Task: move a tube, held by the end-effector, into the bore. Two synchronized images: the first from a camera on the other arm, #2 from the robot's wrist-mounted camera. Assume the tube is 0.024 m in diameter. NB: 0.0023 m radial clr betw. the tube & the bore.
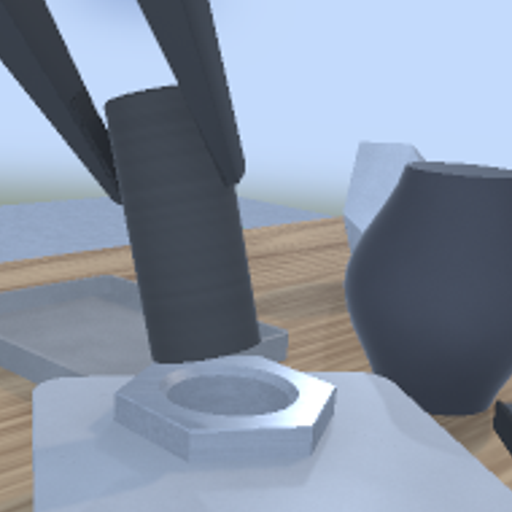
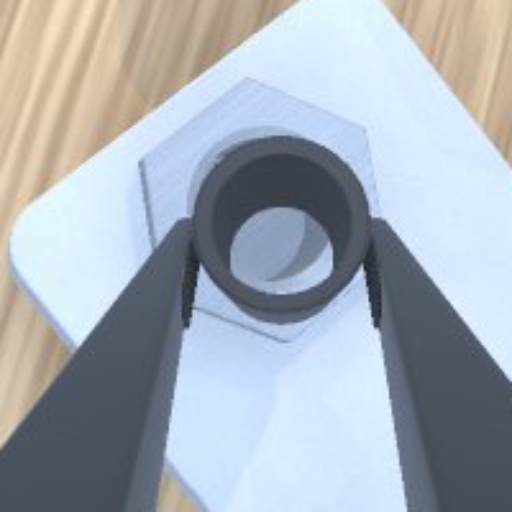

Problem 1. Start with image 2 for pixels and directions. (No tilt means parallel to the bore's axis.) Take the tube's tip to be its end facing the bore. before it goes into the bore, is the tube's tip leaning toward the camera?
no
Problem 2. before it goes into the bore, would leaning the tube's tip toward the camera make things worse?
no
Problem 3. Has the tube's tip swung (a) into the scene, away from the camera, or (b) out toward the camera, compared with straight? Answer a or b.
a
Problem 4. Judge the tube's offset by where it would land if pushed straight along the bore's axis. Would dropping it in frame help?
No
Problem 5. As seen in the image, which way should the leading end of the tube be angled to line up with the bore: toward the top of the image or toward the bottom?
top
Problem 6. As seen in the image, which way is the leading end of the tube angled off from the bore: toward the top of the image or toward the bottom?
bottom
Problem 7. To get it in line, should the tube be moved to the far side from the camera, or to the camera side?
To the far side from the camera, 4.4 mm.
